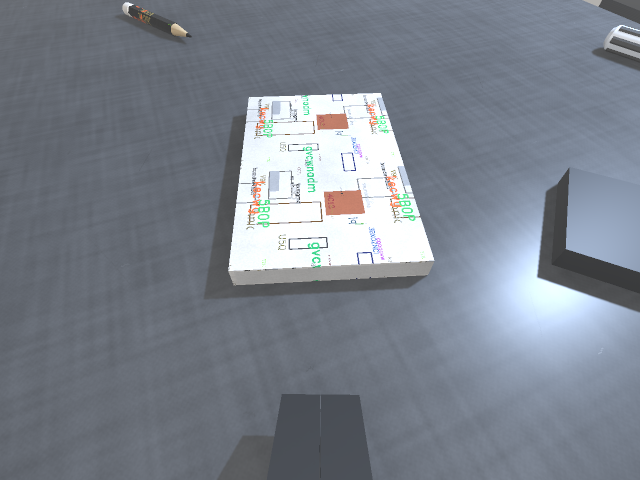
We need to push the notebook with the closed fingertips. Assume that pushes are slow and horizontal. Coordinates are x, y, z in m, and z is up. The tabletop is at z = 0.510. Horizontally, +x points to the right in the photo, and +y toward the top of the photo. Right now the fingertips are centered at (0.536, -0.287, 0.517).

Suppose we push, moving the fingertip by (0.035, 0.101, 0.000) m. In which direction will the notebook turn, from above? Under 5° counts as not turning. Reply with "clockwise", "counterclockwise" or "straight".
counterclockwise

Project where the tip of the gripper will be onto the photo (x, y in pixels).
(389, 198)

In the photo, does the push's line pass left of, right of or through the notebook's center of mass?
Right of it
